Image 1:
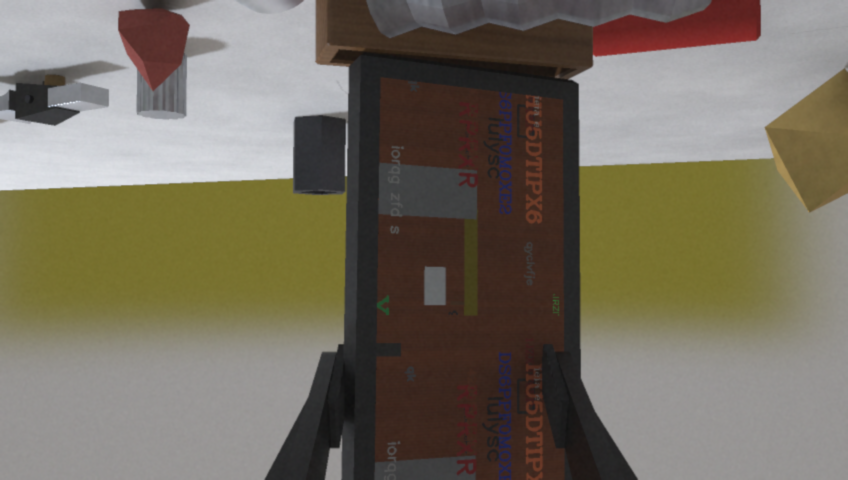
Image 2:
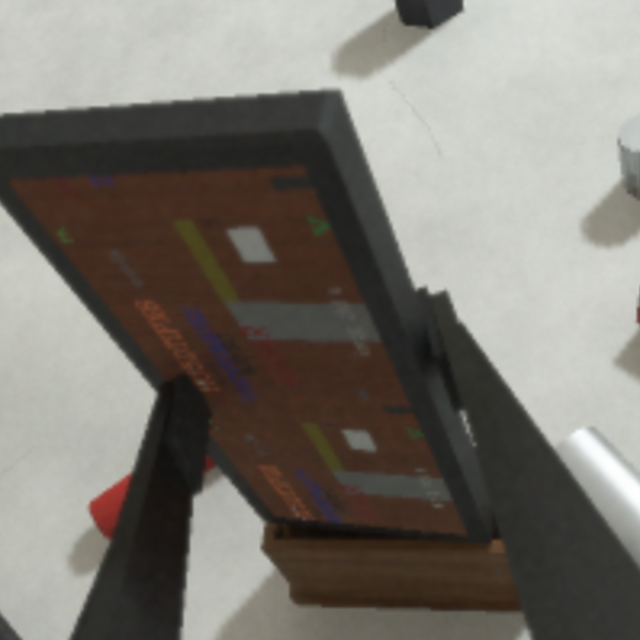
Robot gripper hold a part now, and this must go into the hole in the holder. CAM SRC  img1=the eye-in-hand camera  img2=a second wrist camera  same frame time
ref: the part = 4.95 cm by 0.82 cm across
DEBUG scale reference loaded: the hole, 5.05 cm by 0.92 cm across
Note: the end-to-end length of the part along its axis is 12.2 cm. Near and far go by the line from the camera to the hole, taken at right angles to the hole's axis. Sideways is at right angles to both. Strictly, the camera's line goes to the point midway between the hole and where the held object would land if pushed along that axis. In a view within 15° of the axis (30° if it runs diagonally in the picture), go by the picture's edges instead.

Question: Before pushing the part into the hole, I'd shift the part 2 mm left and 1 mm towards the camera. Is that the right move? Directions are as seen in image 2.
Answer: No. That move goes the wrong way. Swing the part's back end 3 degrees away from the camera, pivoting on its tip. Turn it 5 degrees counterclockwise, as seen from its back end. Move the part 2 mm right and 1 mm towards the camera. Then push it straight in.
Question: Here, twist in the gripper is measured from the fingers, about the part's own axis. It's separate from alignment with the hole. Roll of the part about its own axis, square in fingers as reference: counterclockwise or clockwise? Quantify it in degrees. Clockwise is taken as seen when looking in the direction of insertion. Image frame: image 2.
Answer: clockwise, 22 degrees
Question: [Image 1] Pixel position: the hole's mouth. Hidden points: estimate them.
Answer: x=455, y=65
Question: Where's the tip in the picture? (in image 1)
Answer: x=467, y=70
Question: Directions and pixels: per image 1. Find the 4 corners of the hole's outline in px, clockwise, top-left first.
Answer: x=341, y=50, x=574, y=69, x=554, y=79, x=332, y=62
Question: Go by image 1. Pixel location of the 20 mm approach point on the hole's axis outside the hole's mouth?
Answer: x=455, y=160
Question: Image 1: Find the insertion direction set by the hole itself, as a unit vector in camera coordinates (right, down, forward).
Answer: [0.00, -1.00, 0.04]
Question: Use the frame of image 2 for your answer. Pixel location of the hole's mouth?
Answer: x=389, y=516
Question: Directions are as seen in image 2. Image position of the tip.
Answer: x=376, y=515
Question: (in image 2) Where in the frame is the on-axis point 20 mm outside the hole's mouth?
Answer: x=365, y=472
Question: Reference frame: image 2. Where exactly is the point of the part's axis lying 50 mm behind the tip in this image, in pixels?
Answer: x=309, y=404
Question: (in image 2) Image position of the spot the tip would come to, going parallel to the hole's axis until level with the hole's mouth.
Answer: x=377, y=517
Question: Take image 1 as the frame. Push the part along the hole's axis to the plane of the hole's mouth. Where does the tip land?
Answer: x=467, y=66
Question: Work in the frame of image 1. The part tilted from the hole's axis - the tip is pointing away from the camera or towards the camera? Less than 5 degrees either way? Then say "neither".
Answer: neither
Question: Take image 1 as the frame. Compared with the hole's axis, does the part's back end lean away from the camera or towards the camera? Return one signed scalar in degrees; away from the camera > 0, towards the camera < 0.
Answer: -3
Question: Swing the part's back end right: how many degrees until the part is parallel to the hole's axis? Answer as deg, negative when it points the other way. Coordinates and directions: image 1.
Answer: 0
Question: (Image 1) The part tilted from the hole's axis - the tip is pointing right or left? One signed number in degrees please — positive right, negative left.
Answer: 0
